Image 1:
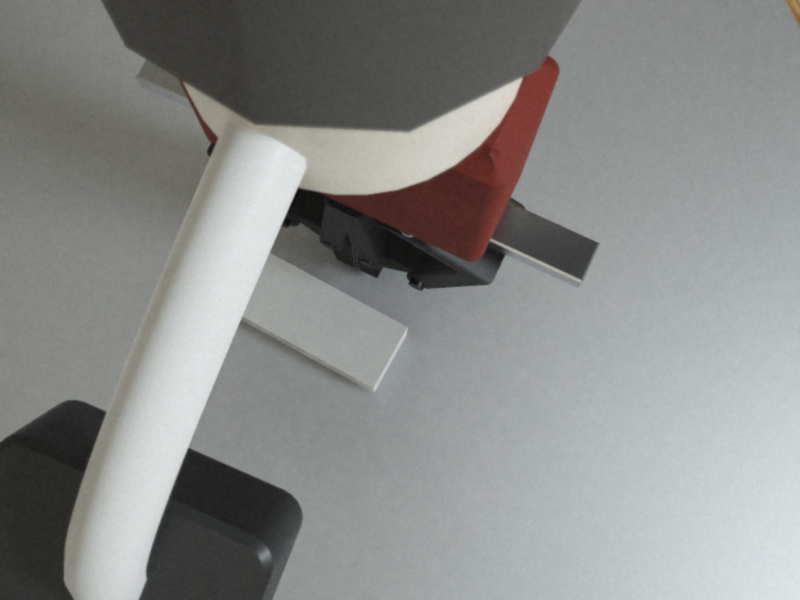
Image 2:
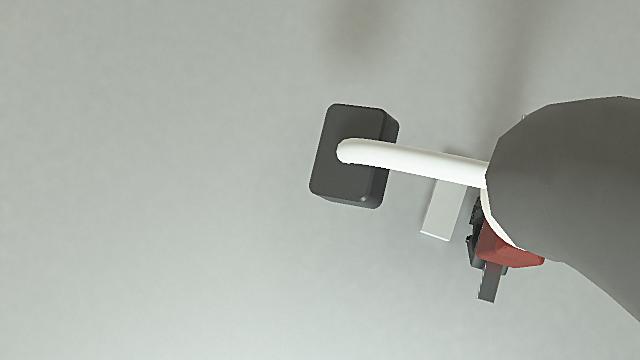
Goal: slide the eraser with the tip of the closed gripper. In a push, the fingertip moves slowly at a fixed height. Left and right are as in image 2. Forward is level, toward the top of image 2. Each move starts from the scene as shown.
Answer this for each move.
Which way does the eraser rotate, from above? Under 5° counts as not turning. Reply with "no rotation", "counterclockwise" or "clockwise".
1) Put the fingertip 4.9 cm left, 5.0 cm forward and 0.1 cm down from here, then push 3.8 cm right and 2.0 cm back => clockwise
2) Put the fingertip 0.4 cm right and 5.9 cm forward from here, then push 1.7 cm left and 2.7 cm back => no rotation
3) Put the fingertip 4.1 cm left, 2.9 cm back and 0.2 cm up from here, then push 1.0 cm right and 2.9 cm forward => no rotation
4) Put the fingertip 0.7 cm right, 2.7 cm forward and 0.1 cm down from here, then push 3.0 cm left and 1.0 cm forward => counterclockwise
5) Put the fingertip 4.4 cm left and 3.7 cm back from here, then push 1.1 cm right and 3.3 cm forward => no rotation
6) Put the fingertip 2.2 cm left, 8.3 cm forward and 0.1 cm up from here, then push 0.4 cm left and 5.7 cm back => no rotation
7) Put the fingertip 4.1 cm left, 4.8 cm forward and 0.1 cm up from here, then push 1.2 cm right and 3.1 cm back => clockwise
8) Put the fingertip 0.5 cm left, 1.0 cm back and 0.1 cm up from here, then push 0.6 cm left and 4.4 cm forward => counterclockwise
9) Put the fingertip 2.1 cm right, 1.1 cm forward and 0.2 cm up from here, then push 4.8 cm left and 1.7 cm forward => counterclockwise
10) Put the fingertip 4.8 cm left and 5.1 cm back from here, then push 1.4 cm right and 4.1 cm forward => no rotation
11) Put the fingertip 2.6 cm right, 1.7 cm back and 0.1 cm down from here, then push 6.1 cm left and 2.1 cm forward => clockwise
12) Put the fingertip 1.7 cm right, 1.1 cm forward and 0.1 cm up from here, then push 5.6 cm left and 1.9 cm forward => counterclockwise
